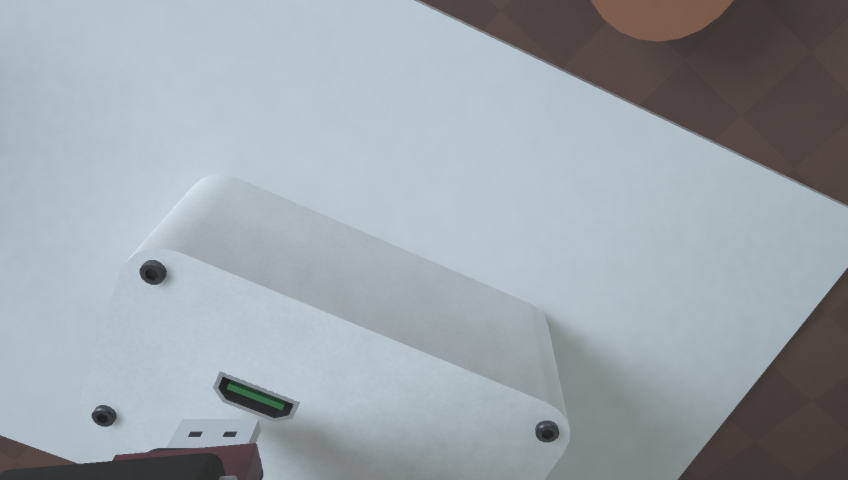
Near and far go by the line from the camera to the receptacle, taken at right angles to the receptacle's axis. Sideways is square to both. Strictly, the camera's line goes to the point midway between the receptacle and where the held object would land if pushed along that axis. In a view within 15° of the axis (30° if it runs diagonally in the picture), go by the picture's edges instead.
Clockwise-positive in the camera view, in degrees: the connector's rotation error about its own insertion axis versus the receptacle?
-28.3°

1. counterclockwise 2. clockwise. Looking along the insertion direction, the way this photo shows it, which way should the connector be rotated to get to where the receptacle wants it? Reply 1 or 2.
2

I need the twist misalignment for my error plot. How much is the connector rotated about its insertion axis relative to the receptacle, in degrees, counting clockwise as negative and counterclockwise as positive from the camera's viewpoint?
28.3°

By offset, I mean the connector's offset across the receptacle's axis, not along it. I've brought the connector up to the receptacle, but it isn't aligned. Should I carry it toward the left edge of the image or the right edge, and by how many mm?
The right edge, 3.4 mm
